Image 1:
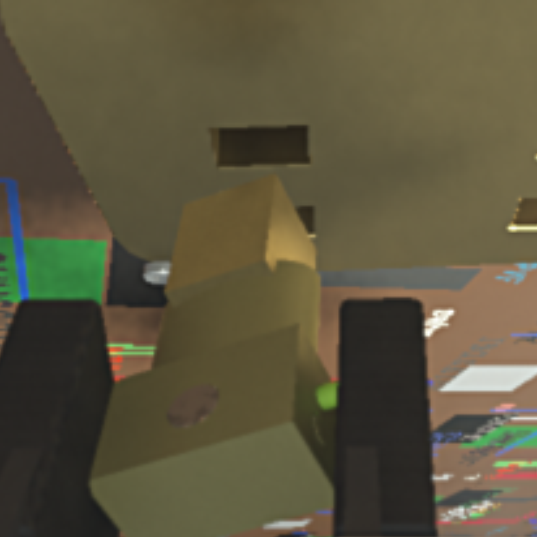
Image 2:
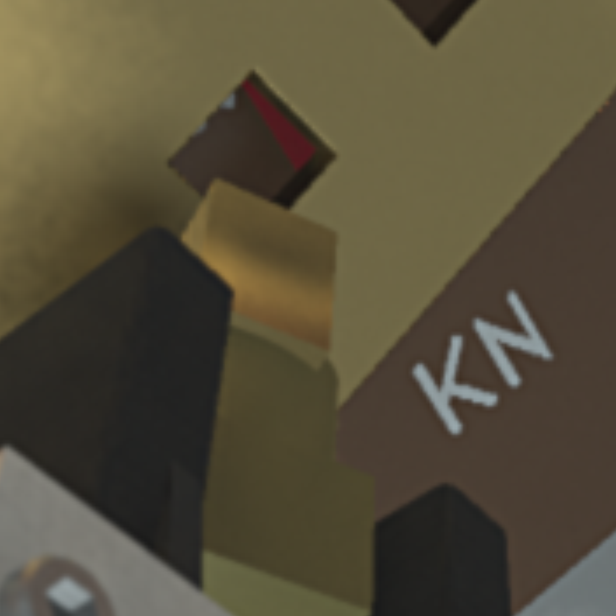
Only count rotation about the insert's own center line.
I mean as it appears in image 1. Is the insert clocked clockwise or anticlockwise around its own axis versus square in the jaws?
Anticlockwise
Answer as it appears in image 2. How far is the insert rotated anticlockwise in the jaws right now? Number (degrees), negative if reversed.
21.7
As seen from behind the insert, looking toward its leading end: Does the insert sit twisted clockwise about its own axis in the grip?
No
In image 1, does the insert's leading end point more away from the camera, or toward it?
Away
